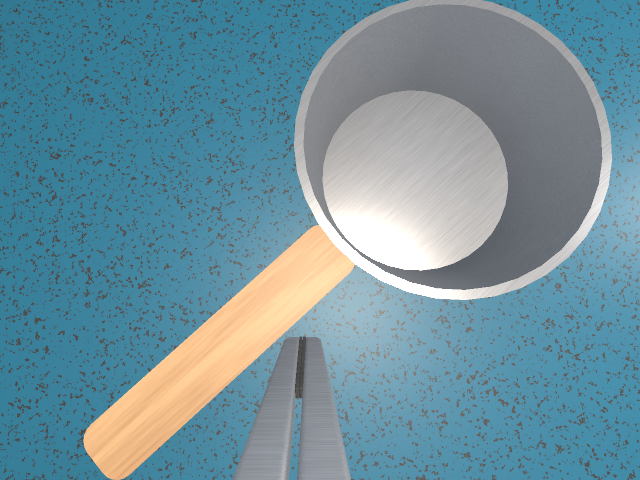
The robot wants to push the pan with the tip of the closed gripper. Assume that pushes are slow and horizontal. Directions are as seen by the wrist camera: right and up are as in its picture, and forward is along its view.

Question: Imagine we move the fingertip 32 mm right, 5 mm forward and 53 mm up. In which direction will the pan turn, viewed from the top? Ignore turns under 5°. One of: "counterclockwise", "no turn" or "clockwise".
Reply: no turn

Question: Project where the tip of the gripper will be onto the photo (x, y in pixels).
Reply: (368, 231)

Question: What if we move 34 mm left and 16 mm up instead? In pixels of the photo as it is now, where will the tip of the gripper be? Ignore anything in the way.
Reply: (232, 307)
